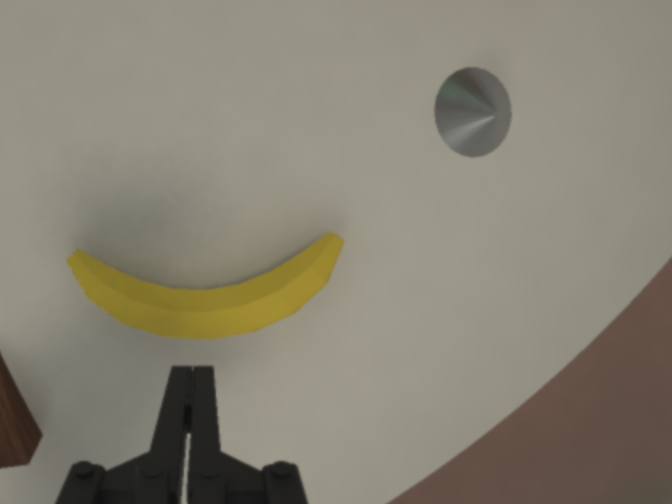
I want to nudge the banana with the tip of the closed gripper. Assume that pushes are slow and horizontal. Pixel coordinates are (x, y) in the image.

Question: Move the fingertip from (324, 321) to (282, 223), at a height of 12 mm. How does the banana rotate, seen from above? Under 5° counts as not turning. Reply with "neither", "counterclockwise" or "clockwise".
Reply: counterclockwise

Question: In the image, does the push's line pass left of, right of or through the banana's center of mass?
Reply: Right of it

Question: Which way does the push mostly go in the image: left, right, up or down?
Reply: up
